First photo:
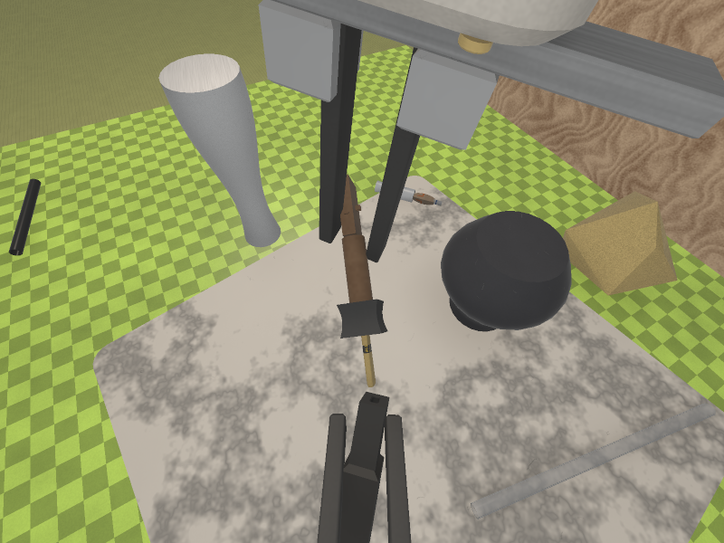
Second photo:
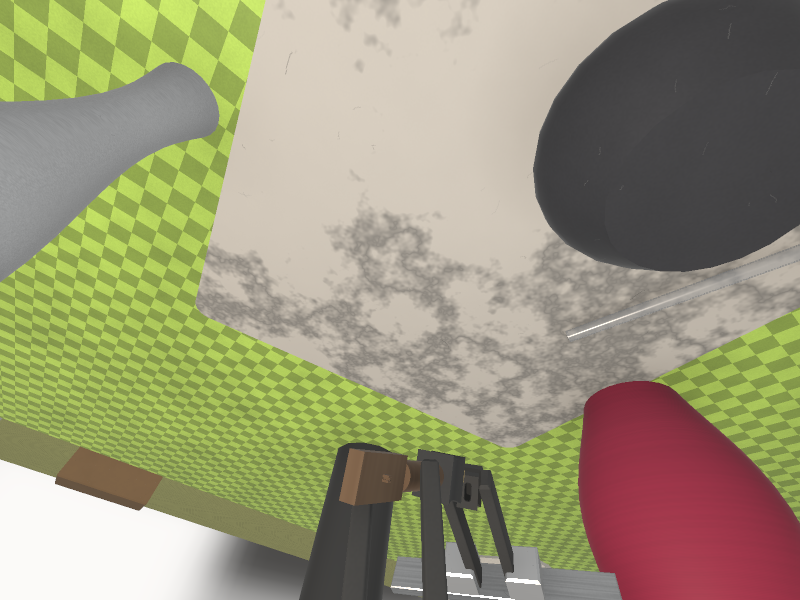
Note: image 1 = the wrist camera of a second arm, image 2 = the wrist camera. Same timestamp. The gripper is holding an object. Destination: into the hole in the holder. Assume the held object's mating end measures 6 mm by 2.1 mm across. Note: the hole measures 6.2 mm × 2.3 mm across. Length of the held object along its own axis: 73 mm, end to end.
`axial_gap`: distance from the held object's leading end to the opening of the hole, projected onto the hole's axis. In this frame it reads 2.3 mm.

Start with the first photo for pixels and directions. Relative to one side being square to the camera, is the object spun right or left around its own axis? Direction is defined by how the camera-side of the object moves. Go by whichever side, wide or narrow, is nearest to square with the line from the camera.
Left
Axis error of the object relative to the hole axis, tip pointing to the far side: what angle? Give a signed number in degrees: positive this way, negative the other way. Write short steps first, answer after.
If it were straight, the object would be seen about 75° from end-on
It's seen about 80° from end-on
Its tail end leans 80 - 75 = 5° to the far side, so its tip points to the near side
So: -5
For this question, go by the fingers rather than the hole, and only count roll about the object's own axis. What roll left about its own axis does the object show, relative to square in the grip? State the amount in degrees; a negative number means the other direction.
10
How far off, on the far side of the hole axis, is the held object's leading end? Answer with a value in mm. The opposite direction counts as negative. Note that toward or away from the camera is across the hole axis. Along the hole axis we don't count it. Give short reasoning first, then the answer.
Tip at (371, 385), hole at (375, 399)
Gap along the axis ≈ 2.3 mm
Pushed straight in, it lands at (370, 392)
Its miss has a component of 5.6 px to the far side
Scale that way ≈ 0.93 px/mm
Offset = 5.6 / 0.93 = 6.0 mm
So: 6.0
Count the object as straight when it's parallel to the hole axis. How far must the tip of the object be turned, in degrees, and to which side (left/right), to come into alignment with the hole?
18 degrees, left
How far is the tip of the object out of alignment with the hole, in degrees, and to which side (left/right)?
18 degrees, right
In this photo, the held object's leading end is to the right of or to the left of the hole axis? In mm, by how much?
Left, 1.8 mm
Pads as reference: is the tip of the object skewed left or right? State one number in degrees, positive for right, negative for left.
30
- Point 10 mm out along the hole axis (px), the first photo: (380, 367)
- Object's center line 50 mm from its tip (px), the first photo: (353, 241)
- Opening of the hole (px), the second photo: (467, 492)
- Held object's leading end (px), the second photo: (462, 475)
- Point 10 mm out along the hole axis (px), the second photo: (466, 495)
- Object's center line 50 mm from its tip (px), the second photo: (399, 475)
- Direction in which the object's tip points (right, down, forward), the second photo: [0.50, 0.39, 0.77]
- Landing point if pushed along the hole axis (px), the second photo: (462, 475)
